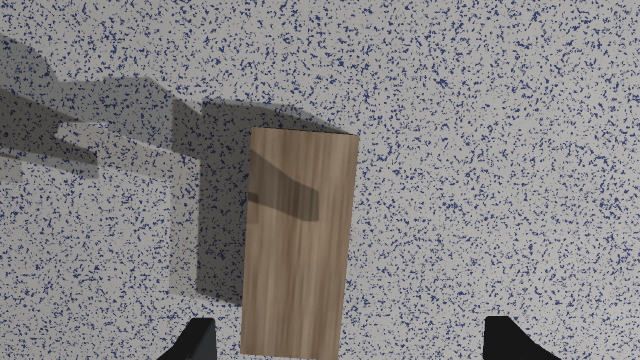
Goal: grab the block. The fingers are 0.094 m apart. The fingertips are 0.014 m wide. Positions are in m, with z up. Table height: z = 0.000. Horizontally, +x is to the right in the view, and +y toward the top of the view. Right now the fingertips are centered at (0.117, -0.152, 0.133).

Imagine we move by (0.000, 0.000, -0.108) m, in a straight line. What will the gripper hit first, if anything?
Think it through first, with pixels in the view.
Path of the gripper's tip: (349, 338) to (336, 240)
Height above the table: 0.133 m to 0.025 m
After 0.082 m, a finger hits the block at (256, 243).
Answer: The block
